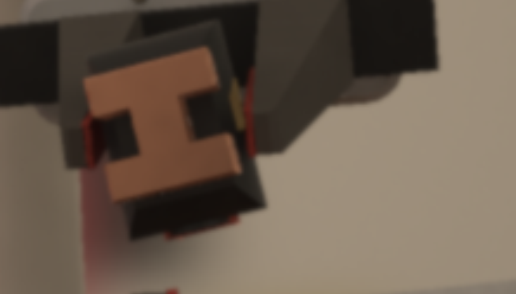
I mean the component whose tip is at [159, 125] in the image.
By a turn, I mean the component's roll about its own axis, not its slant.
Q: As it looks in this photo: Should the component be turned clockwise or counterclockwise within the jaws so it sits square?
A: clockwise
